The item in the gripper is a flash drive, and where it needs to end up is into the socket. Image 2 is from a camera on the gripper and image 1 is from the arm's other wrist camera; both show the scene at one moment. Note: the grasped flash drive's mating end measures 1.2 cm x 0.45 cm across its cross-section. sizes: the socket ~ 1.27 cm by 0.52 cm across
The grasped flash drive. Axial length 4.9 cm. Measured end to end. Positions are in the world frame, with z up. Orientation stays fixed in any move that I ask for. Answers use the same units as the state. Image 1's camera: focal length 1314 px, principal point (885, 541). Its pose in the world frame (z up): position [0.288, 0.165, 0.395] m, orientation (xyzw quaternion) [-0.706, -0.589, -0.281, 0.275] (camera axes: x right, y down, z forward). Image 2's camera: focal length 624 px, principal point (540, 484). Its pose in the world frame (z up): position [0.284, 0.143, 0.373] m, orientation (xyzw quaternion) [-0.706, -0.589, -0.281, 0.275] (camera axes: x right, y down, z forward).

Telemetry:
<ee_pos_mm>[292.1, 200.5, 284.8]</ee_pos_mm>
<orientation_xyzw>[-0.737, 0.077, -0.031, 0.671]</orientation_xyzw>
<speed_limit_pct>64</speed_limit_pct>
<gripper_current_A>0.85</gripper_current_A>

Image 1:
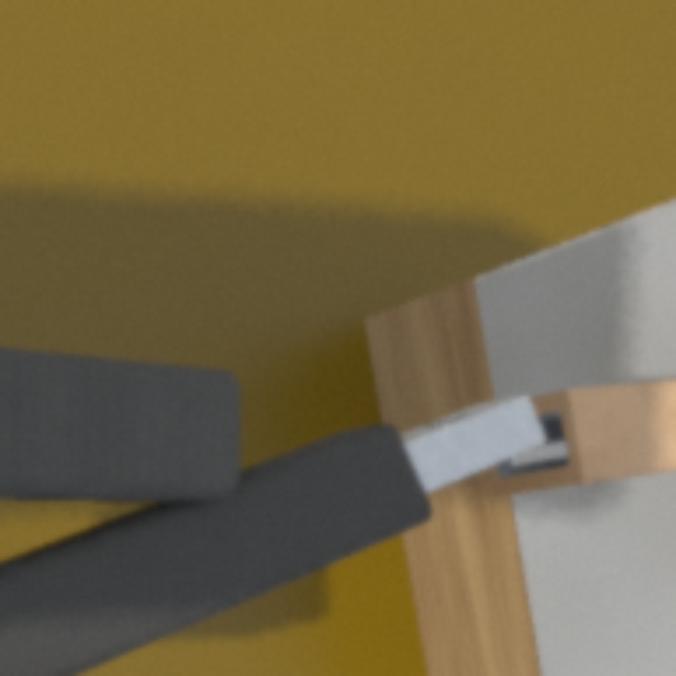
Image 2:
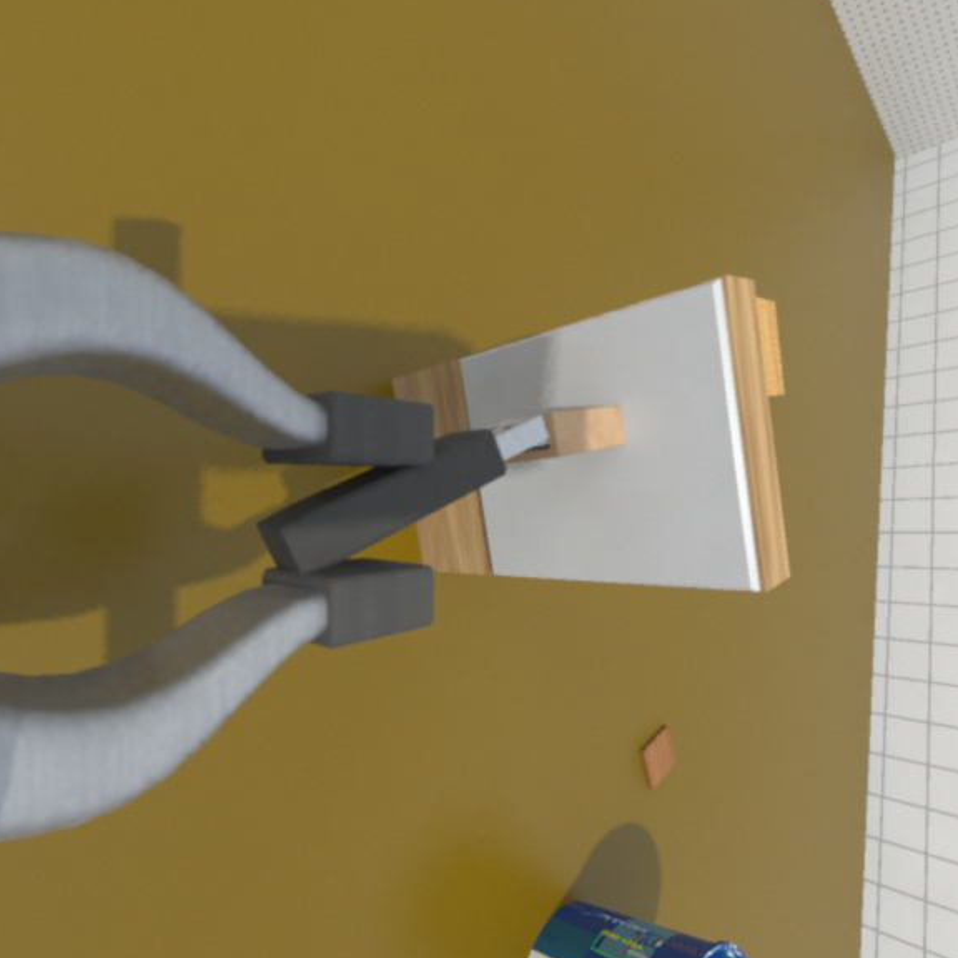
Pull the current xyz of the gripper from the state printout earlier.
[292.1, 200.5, 284.8]
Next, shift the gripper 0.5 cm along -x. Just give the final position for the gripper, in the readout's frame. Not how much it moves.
[287.1, 200.5, 284.8]
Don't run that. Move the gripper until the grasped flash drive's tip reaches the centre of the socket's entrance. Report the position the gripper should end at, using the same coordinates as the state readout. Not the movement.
[294.1, 204.9, 279.7]
